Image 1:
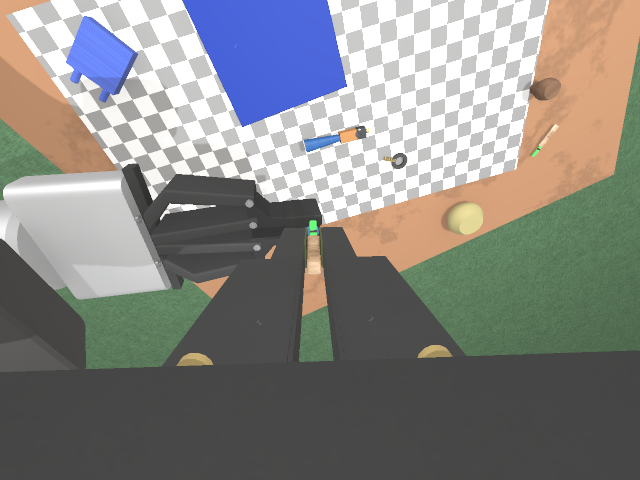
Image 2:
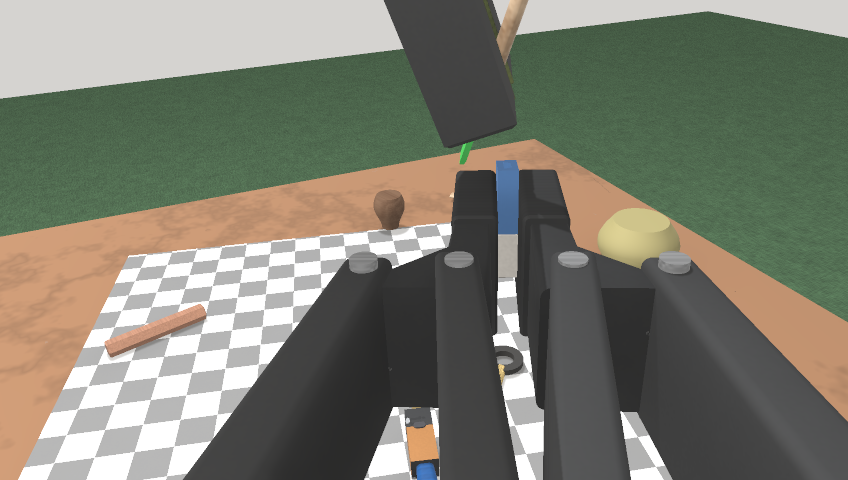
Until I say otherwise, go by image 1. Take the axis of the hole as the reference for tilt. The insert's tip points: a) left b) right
b
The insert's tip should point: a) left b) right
a
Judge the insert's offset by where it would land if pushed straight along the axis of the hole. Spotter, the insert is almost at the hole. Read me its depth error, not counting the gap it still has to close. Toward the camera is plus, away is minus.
+9 mm
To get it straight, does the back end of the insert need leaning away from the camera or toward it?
Toward the camera
